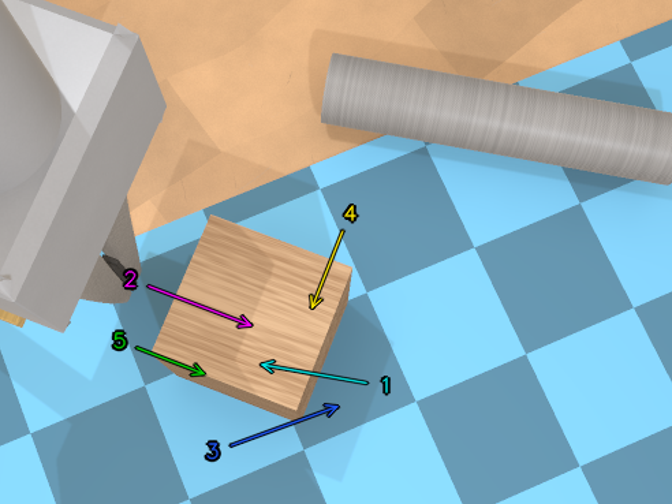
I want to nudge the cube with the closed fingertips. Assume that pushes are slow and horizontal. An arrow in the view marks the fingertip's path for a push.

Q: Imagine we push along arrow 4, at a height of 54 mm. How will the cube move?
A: It slides, and turns clockwise by about 25° (seen from above).
